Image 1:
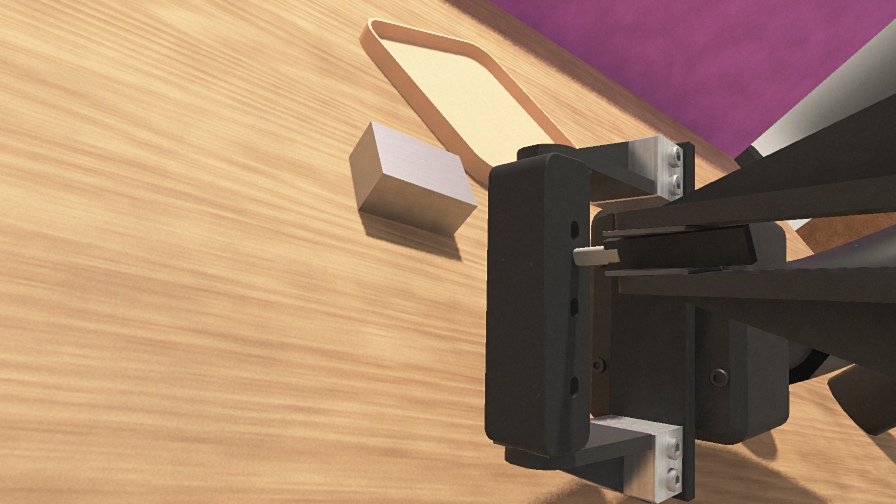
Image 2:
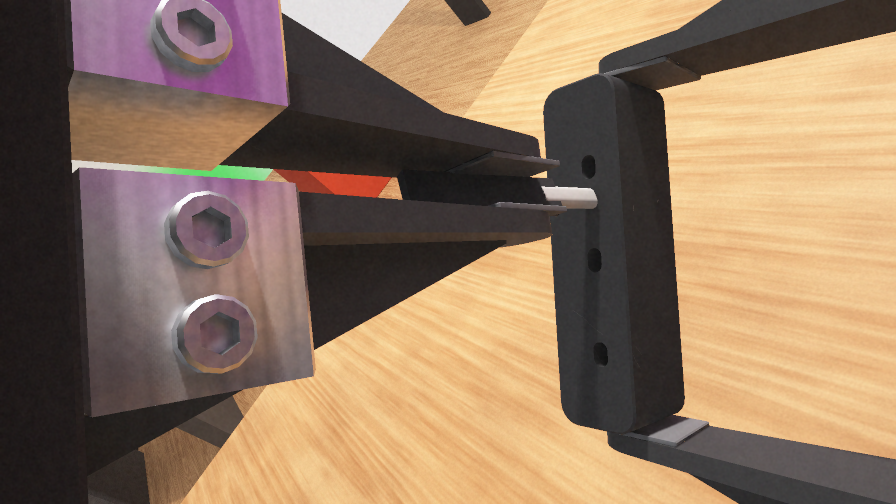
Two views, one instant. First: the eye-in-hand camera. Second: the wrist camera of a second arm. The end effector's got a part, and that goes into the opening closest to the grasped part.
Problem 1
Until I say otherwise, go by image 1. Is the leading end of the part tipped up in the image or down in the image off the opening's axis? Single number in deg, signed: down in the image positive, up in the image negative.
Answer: +1
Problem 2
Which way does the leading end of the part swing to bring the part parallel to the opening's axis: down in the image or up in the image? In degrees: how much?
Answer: 1 degree up
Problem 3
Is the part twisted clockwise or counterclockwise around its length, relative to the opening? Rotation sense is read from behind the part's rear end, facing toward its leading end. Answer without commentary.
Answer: counterclockwise
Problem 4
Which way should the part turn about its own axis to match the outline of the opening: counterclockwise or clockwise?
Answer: clockwise
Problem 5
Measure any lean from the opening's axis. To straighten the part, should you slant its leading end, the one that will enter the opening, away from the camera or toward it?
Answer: toward
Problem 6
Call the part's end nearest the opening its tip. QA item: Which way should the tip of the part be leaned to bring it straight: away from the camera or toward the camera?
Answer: The tip should be leaned 8° toward the camera.
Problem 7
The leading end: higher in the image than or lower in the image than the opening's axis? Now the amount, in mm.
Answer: 5.5 mm lower
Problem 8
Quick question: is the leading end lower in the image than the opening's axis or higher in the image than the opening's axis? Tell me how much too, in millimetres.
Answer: 5.5 mm lower
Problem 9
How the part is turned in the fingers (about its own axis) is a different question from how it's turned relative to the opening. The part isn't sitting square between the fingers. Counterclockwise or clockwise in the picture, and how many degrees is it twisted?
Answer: Counterclockwise, 17°
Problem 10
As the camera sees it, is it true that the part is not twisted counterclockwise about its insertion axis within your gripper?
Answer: No
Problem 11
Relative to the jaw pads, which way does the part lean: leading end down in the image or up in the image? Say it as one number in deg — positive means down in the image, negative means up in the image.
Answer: +1
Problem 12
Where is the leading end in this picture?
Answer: (577, 257)
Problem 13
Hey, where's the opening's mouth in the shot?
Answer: (574, 230)
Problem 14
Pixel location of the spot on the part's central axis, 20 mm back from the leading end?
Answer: (662, 250)
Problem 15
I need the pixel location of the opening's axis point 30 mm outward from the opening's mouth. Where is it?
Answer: (725, 215)
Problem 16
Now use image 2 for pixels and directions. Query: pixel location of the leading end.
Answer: (591, 198)
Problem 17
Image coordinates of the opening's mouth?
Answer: (588, 167)
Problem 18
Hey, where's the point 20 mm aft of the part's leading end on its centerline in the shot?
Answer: (495, 195)
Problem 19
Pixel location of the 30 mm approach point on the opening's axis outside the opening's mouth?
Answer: (453, 148)
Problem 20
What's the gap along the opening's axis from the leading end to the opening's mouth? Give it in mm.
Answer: 0.3 mm
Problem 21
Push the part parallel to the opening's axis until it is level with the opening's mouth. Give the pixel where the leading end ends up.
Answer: (592, 198)
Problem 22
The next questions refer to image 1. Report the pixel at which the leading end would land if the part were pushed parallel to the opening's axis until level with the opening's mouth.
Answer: (576, 257)
